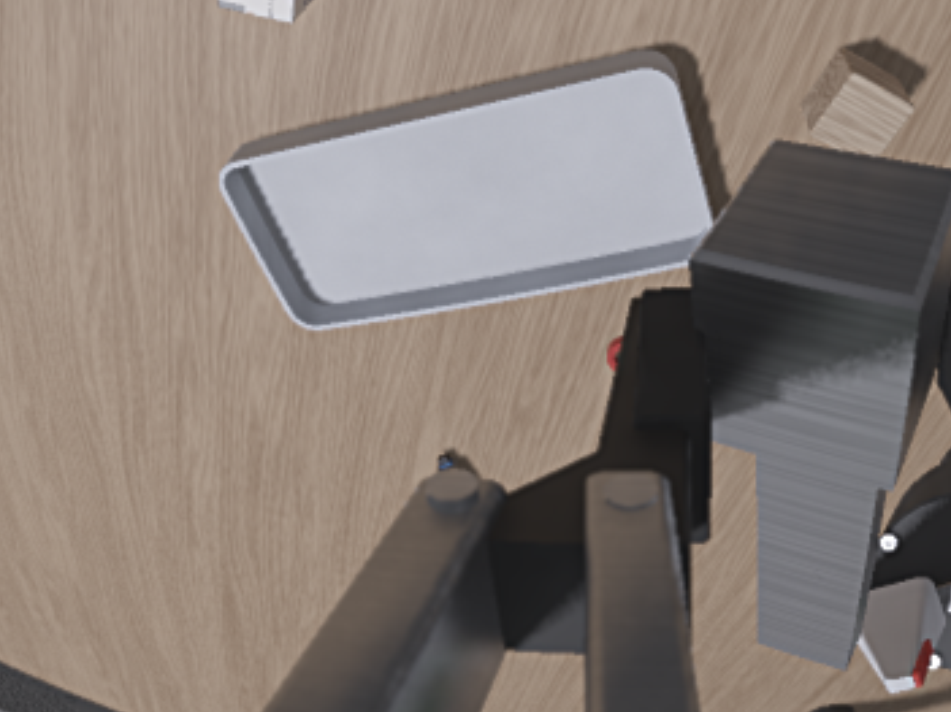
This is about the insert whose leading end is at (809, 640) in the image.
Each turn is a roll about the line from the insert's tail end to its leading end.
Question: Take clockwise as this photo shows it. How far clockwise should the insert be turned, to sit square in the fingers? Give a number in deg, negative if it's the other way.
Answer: -27
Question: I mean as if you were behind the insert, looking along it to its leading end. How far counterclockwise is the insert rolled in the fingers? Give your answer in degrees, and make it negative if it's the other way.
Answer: -27
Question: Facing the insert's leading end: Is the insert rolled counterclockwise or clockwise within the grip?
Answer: counterclockwise
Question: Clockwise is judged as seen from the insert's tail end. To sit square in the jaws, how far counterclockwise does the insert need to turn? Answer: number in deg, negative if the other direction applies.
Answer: 27
